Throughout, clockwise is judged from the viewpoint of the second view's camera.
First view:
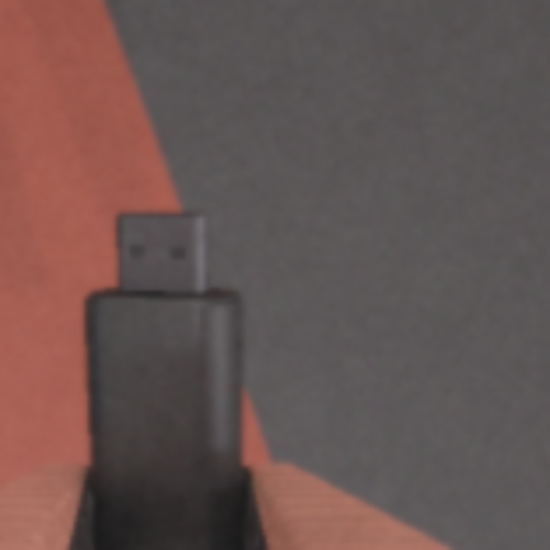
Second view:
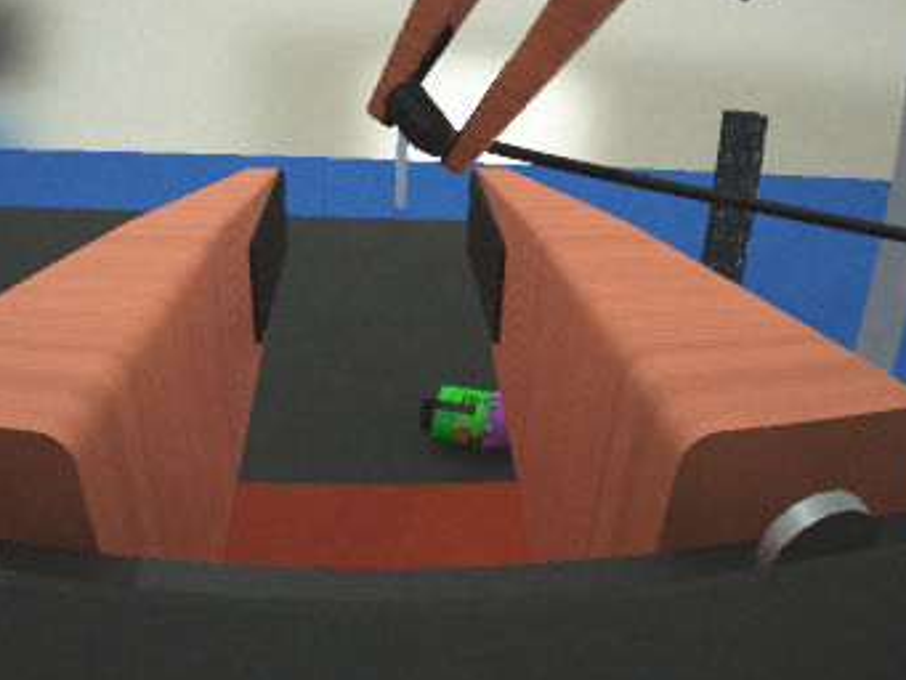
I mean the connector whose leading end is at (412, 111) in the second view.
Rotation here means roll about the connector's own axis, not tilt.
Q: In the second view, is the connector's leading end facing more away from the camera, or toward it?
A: Toward
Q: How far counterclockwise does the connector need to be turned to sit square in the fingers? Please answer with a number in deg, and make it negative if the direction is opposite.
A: 18
